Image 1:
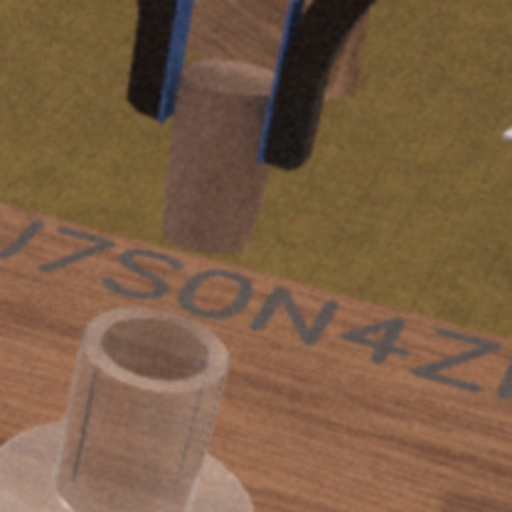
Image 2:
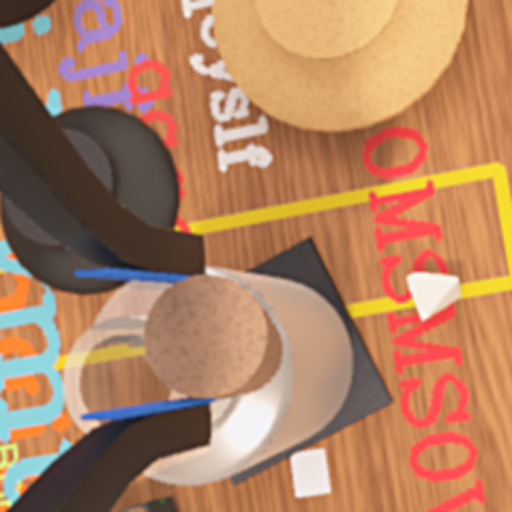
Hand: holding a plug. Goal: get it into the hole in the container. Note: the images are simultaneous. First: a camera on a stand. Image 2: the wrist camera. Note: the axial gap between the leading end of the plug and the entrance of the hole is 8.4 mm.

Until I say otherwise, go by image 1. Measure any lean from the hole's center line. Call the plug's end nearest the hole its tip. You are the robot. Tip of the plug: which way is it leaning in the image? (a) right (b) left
a
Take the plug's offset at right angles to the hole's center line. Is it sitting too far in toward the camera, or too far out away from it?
Too far out away from it
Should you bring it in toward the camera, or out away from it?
In toward the camera
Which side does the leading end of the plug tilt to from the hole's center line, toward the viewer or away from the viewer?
Toward
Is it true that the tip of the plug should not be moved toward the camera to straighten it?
Yes
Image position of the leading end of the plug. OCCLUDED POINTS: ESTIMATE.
(205, 236)
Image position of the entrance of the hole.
(155, 348)
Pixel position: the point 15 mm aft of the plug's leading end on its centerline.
(221, 152)
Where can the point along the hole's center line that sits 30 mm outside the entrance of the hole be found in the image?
(192, 187)
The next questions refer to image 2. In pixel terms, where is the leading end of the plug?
(239, 350)
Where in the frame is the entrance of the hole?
(125, 382)
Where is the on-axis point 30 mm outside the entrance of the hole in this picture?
(45, 393)
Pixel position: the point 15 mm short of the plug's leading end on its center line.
(222, 343)
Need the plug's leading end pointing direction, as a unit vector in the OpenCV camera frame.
[0.01, 0.12, 0.99]
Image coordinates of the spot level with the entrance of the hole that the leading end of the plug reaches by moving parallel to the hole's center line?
(252, 349)
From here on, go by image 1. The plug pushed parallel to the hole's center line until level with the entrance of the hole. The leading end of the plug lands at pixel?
(195, 278)
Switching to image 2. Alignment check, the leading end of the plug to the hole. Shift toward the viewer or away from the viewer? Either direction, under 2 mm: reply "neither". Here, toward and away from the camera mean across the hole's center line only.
Away
